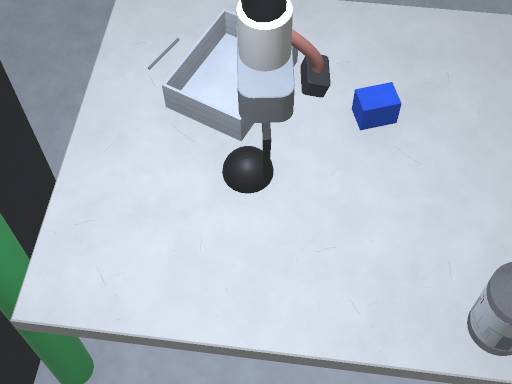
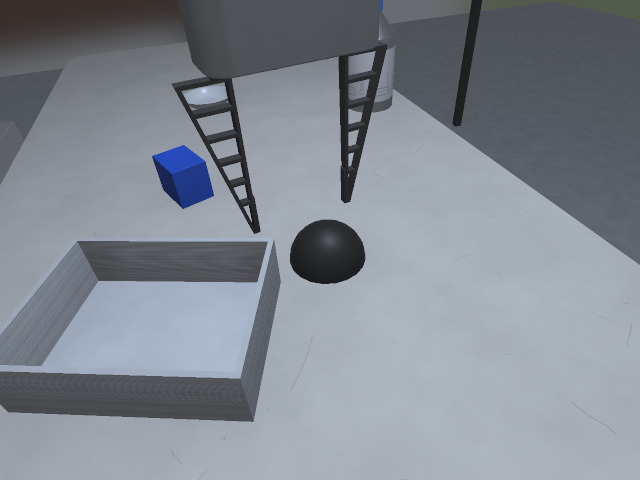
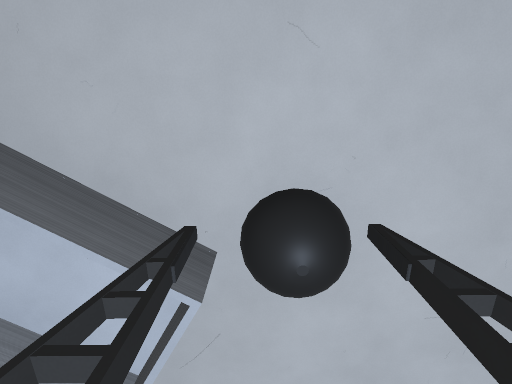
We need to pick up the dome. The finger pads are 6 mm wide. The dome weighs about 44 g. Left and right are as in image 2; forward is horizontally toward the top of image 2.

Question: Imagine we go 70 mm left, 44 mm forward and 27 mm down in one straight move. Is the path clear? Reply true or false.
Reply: true
